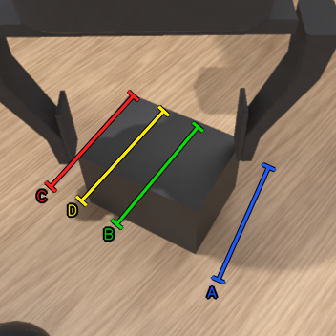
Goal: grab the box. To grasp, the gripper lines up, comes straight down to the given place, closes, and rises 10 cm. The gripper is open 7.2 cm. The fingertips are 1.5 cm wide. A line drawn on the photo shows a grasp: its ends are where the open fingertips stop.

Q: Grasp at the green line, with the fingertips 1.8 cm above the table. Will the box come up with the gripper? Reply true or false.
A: true
